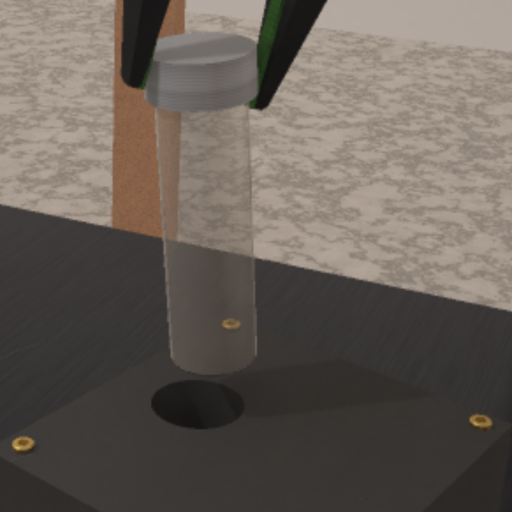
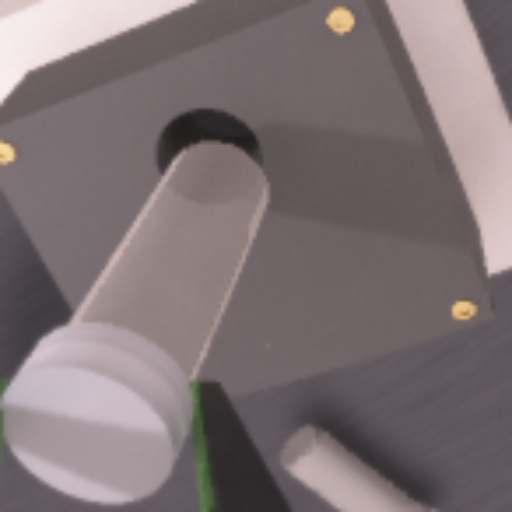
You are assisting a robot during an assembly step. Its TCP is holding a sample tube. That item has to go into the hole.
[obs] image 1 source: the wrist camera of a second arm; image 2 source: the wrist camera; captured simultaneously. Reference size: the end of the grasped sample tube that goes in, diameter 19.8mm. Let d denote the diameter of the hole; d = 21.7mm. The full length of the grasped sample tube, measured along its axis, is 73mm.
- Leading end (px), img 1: (213, 355)
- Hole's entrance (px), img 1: (197, 403)
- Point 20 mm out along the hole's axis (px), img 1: (201, 326)
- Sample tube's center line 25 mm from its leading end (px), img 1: (209, 257)
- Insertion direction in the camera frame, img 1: [-0.03, 0.93, 0.36]
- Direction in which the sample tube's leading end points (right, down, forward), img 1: [0.06, 0.92, 0.39]
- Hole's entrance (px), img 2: (208, 157)
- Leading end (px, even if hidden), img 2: (218, 186)
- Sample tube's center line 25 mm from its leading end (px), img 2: (183, 254)
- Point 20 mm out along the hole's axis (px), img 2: (192, 206)
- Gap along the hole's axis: 12 mm
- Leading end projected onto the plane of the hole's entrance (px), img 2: (226, 158)
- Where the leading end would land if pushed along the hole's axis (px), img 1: (211, 400)

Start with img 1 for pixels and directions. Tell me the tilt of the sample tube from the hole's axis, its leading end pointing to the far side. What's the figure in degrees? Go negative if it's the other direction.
2

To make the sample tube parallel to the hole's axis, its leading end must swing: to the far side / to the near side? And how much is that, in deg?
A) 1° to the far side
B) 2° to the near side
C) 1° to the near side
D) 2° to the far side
B

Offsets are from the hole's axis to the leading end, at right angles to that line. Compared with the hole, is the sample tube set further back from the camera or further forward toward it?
Further back

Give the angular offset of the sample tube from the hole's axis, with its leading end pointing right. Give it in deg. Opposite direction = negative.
5

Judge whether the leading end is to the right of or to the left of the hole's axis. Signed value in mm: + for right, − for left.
3

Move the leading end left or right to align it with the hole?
Left
